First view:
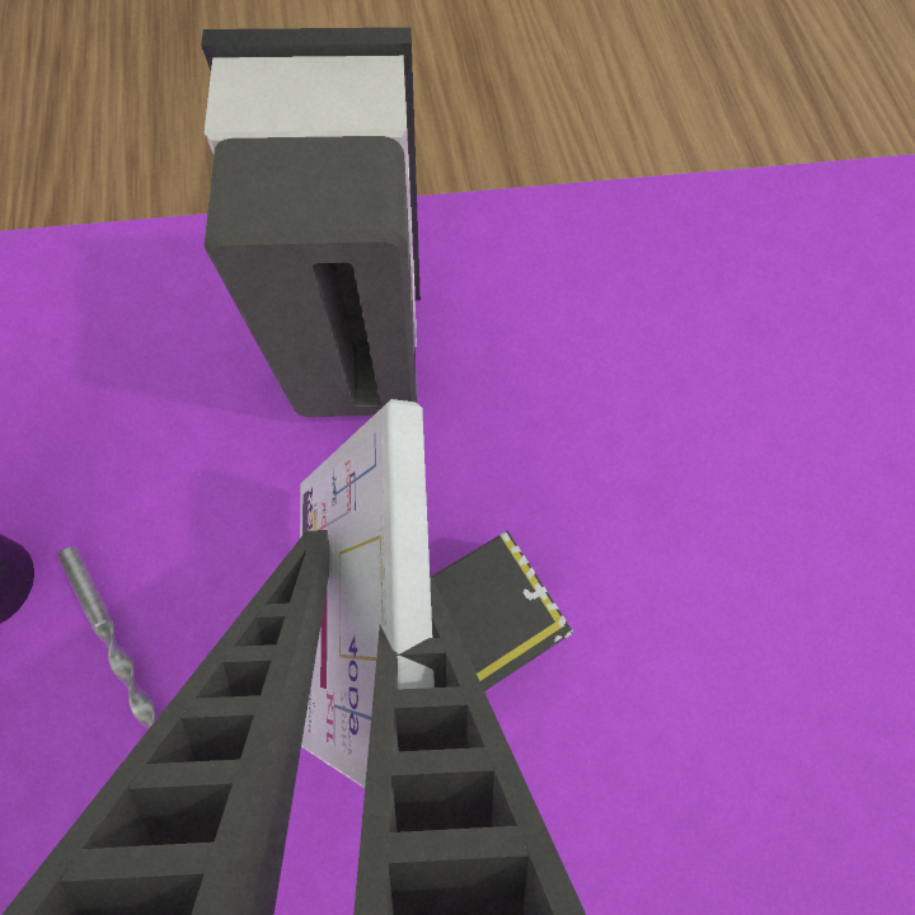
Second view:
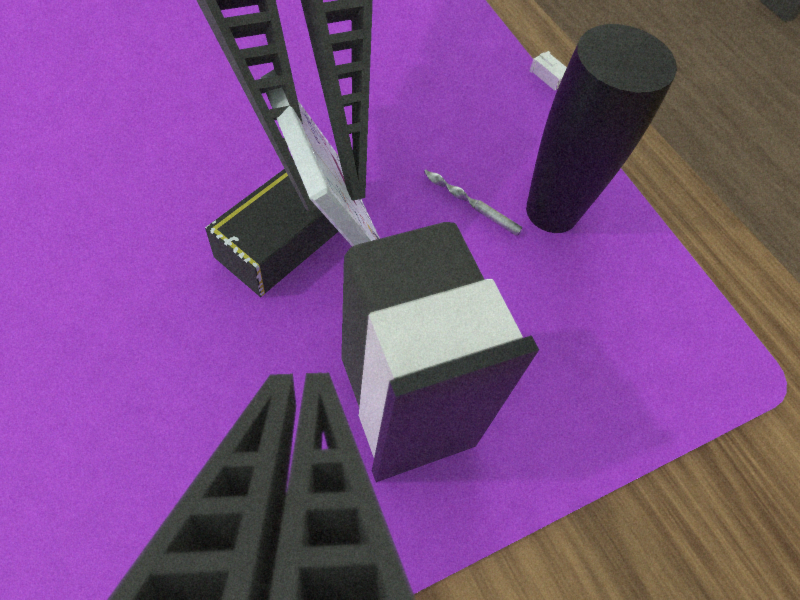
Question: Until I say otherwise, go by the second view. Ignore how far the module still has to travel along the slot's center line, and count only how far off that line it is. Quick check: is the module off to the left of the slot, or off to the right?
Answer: It's off to the right.

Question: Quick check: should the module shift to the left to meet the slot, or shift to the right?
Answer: It should shift to the left.

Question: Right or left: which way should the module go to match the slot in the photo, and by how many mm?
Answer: Left, 0.9 mm

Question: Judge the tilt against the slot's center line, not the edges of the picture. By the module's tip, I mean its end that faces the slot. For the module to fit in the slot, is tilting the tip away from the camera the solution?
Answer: Yes

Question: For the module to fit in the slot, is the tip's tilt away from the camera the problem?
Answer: No

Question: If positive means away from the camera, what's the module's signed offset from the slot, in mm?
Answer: -1.1 mm

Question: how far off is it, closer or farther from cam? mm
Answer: closer, 1.1 mm
